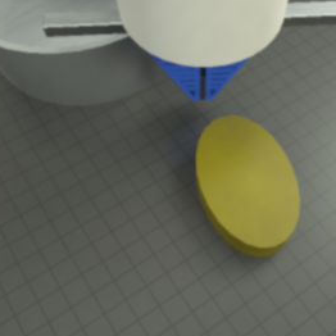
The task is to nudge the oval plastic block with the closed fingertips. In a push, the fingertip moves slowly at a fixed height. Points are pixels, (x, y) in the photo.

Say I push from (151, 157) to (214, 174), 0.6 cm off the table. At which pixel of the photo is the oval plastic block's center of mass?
(245, 183)

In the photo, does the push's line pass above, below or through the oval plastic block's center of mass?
Through it

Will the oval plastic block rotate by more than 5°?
No
